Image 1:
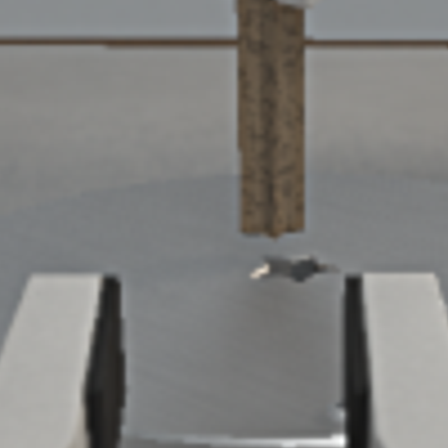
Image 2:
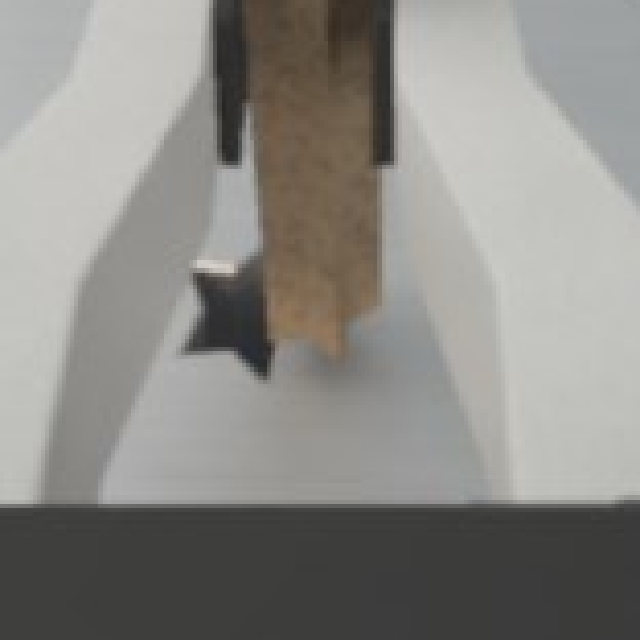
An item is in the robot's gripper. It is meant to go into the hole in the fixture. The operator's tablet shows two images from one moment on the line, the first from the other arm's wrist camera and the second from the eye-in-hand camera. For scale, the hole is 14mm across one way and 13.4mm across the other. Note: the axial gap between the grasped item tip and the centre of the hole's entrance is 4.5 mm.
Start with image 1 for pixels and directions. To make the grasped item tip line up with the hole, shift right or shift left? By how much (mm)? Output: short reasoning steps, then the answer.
Tip at x=271, y=230, hole at x=294, y=267
Gap along the axis ≈ 4.5 mm
Pushed straight in, it lands at x=271, y=256
Its miss has a component of 22.6 px left
Scale that way ≈ 5.93 px/mm
Offset = 22.6 / 5.93 = 3.8 mm
=> 3.8 mm right
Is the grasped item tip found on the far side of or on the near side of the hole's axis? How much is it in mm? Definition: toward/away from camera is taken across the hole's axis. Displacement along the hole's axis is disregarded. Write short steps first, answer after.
Image 1: tip at x=271, y=230, hole at x=294, y=267
Image 2: tip at x=320, y=308, hole at x=246, y=309
Let g be the gap along the axis, d the offset away from image 1's camera, and s the offset to the right in image 1
s ≈ -3.8 mm
In image 1 it looks 6.3 mm out along the axis: 0.95 g + 0.31 d = 6.3
In image 2 it looks 0.1 mm out along the axis: 0.39 g - 0.65 d - 0.65 s = 0.1
Solving: g = 4.6 mm, d = 6.4 mm
=> 6.4 mm to the far side
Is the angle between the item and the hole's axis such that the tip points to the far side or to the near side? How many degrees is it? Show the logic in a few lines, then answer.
If it were straight, the item would be seen about 73° from end-on
It's seen about 68° from end-on
Its tail end leans 73 - 68 = 5° to the near side, so its tip points to the far side
=> 5 deg to the far side
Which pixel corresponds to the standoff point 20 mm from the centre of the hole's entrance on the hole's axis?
x=293, y=151
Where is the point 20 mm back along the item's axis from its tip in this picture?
x=270, y=118
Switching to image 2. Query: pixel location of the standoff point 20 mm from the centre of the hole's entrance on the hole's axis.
x=248, y=217
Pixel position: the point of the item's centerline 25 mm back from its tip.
x=313, y=172
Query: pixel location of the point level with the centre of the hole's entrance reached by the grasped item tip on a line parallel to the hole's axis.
x=318, y=327
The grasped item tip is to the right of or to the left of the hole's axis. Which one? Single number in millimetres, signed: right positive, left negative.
7.2
